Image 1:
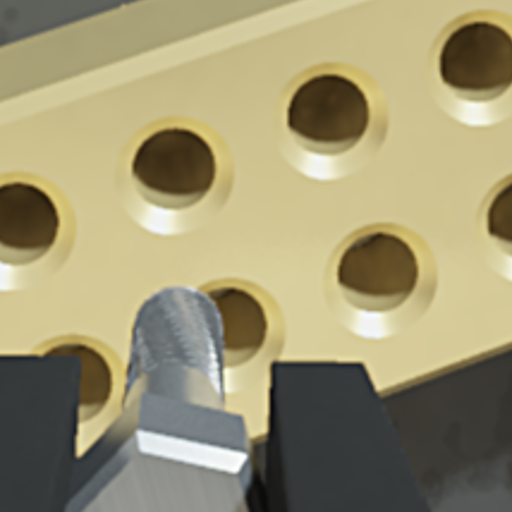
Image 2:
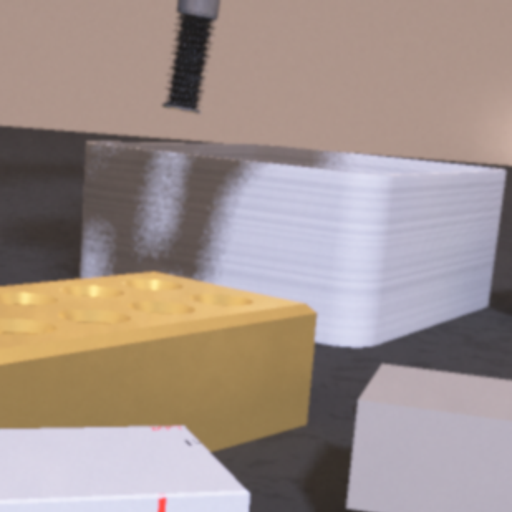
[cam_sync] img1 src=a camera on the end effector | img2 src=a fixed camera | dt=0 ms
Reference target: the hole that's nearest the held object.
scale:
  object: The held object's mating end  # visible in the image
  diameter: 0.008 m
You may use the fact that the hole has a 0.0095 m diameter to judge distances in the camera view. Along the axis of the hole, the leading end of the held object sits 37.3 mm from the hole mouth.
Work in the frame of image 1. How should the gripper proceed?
Tilt the held object's tail end 4° right and 4° away from the camera, pivoting on its tip. Move the held object 2.1 mm right. Then slide it straight in.
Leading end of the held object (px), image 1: [177, 328]
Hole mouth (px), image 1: [174, 174]
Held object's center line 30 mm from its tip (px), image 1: [169, 496]
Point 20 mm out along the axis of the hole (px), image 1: [187, 244]
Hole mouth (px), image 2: [161, 307]
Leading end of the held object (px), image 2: [181, 110]
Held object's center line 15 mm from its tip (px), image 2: [195, 27]
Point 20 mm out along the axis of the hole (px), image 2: [168, 203]
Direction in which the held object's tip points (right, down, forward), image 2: [-0.18, 0.95, 0.26]
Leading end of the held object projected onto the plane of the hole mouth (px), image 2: [169, 306]
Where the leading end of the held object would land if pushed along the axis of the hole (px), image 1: [156, 181]
